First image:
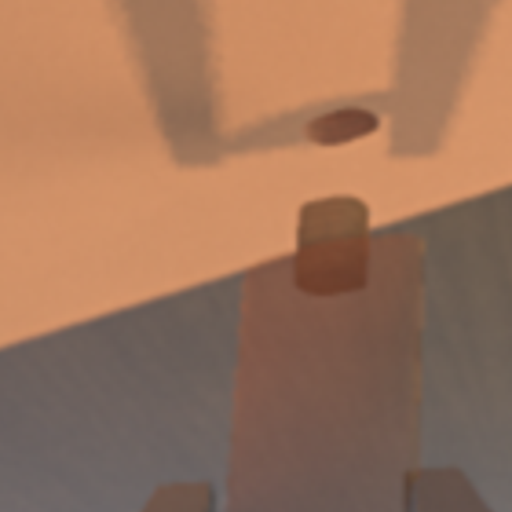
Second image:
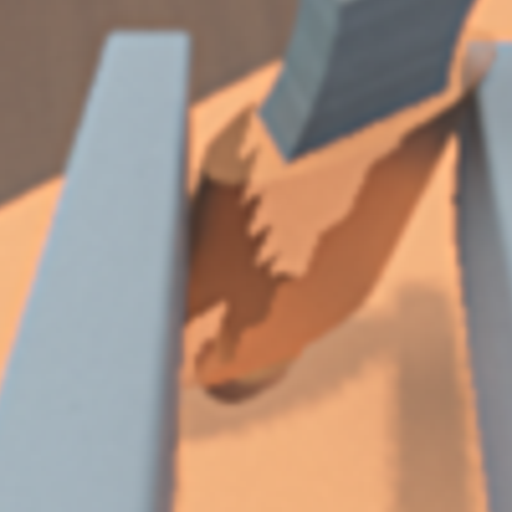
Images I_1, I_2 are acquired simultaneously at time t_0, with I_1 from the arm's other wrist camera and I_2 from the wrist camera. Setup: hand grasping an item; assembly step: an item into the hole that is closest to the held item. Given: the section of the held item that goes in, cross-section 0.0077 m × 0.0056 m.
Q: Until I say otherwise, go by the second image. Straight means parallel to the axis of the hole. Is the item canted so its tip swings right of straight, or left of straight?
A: Left
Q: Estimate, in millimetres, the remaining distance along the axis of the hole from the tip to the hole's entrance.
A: 11.3 mm
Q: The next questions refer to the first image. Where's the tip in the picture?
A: (334, 209)
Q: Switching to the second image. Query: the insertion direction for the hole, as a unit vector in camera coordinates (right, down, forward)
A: [0.03, 0.48, 0.87]
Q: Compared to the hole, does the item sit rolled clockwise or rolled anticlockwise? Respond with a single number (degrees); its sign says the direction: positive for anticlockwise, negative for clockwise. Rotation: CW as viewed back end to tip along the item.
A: -2.3
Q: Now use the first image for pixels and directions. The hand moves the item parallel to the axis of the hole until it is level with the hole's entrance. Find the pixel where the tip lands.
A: (328, 118)
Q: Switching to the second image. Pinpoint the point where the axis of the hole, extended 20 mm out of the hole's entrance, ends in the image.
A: (244, 284)
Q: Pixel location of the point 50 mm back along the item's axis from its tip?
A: (352, 102)
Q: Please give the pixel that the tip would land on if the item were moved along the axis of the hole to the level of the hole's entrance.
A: (257, 384)
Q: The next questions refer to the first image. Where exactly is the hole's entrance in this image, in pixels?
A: (340, 127)
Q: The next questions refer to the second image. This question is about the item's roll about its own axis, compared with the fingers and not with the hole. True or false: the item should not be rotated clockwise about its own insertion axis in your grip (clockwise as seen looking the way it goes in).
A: False
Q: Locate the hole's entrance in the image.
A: (243, 361)
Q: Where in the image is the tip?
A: (258, 344)
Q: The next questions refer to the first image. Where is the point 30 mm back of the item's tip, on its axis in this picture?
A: (319, 482)
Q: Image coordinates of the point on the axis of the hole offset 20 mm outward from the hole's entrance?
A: (351, 291)
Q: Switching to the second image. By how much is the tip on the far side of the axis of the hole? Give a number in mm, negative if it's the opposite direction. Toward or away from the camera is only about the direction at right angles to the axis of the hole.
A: -2.1
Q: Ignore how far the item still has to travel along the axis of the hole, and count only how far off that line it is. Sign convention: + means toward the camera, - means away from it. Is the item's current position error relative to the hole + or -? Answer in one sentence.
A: The error is +.
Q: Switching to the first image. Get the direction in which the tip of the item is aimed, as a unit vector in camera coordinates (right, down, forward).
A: [0.04, -0.90, 0.44]
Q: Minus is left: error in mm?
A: -1.2 mm
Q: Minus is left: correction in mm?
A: 1.2 mm
